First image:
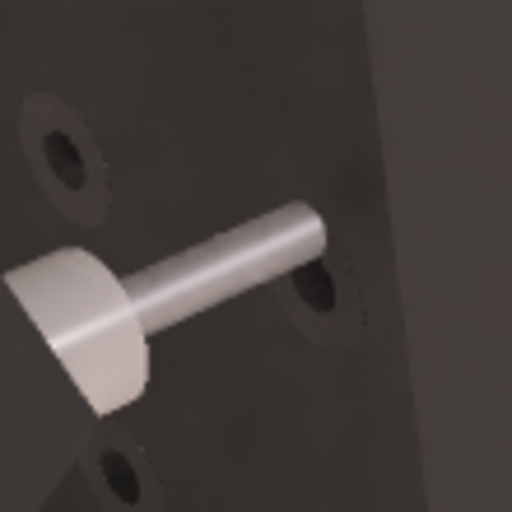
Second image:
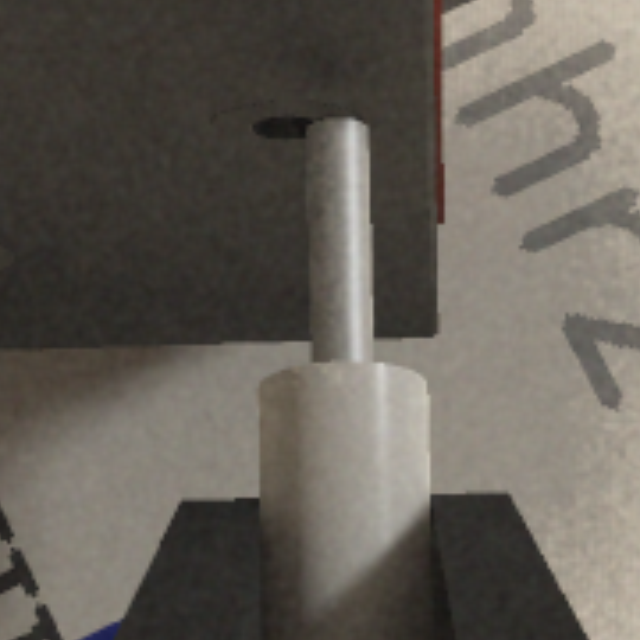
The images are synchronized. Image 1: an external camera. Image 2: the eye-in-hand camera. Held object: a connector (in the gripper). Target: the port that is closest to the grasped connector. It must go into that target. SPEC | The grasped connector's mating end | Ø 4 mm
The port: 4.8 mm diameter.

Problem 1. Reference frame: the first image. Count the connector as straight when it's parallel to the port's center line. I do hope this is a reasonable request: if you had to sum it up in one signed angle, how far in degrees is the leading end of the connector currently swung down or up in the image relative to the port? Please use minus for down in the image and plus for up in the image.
-3°
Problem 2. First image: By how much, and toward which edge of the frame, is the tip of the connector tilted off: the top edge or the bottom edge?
3° toward the bottom edge
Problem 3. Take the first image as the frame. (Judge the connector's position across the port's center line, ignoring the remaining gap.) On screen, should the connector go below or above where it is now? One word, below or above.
below
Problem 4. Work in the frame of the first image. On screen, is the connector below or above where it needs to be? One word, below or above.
above
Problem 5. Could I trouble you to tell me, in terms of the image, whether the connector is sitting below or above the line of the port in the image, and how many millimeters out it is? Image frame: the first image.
Above, 3.3 mm
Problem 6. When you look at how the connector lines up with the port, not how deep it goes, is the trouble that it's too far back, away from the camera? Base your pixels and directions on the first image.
No
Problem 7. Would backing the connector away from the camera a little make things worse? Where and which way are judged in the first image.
No
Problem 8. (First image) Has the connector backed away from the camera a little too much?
No
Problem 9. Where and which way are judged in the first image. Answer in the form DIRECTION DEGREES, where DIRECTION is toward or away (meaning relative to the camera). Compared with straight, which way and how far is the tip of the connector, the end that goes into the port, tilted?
away 2
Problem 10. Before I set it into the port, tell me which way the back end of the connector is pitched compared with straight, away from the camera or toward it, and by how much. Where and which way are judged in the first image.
Toward the camera by 2°
